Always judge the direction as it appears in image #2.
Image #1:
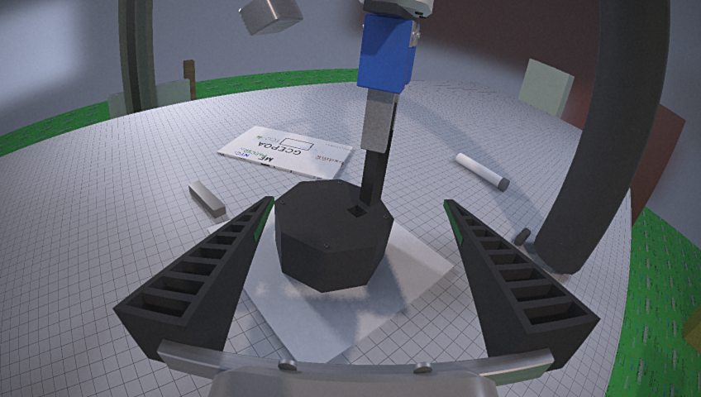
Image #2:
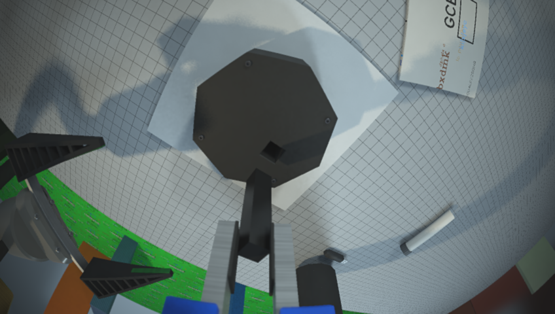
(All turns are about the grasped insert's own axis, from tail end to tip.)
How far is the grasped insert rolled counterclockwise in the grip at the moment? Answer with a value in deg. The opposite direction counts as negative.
-31
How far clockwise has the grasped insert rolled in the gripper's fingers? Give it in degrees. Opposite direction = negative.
31
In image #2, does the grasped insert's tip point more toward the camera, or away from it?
away
